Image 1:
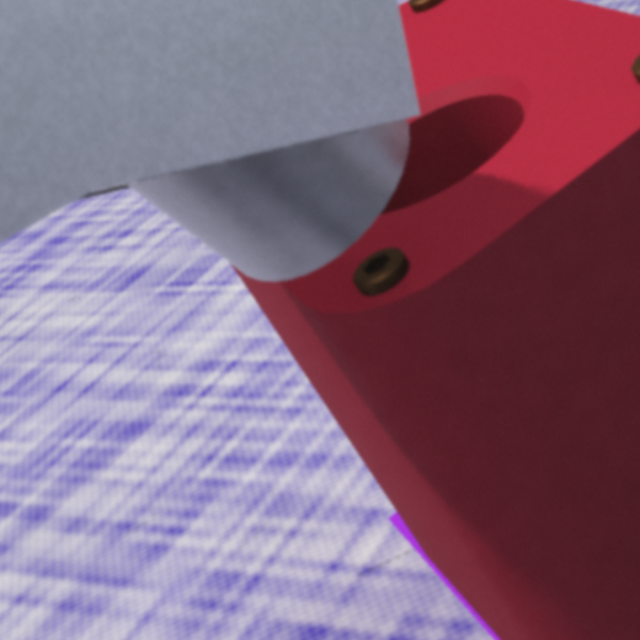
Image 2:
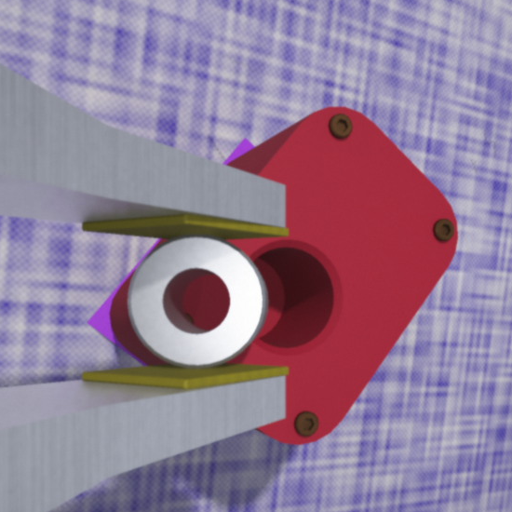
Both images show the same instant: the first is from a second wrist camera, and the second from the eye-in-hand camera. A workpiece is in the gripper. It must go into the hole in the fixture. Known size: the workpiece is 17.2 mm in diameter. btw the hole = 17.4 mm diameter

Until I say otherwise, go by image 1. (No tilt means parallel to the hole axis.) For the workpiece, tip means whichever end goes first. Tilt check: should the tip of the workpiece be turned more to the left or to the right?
left

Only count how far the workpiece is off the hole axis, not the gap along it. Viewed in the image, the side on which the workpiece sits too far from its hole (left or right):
Left

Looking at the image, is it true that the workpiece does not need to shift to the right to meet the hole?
No

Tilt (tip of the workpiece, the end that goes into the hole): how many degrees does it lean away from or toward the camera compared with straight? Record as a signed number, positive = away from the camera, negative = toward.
16°

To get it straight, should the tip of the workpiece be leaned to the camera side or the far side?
Lean it 16° to the camera side.

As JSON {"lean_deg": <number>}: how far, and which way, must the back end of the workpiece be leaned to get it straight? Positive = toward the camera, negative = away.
{"lean_deg": -16}

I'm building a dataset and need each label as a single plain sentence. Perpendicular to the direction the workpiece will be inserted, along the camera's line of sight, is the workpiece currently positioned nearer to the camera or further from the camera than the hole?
It is positioned nearer to the camera.
